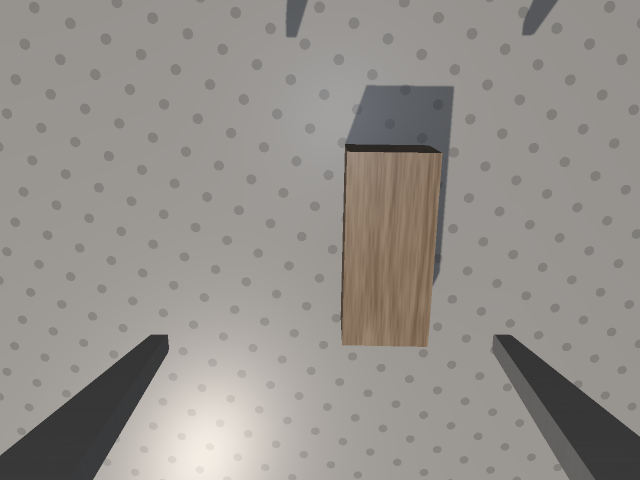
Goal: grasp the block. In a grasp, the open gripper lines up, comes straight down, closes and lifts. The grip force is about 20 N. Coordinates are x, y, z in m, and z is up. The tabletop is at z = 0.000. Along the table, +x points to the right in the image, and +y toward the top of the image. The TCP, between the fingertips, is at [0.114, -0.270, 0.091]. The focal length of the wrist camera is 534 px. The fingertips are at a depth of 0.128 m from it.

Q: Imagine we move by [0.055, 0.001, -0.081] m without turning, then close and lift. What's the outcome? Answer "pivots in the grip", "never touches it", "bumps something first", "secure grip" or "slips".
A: bumps something first

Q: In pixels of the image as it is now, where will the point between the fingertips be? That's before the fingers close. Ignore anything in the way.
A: [471, 243]

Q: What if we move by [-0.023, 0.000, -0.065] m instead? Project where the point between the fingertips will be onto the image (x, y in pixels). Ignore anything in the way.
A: [265, 258]

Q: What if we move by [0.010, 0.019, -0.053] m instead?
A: [360, 213]

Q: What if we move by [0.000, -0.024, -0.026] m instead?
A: [329, 374]
